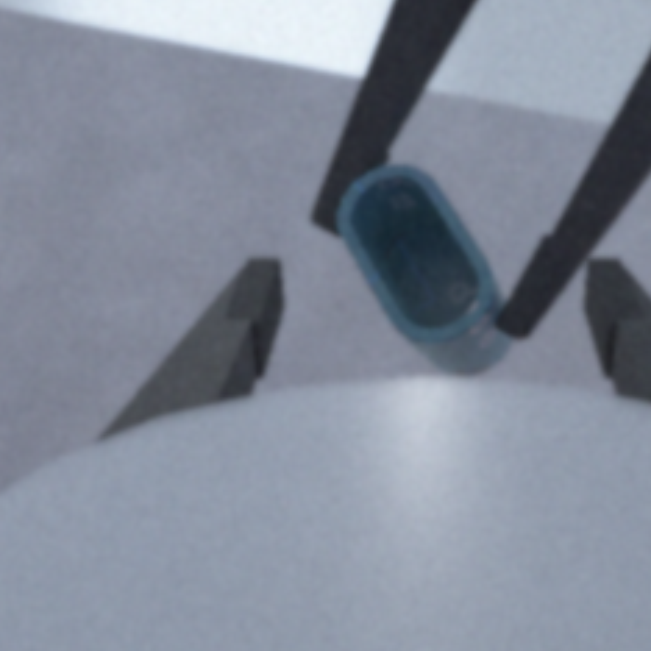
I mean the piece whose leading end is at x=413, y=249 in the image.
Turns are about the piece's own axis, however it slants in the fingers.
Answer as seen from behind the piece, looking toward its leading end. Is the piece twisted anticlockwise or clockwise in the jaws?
Anticlockwise
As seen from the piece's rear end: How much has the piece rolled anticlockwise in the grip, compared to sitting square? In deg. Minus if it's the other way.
+28
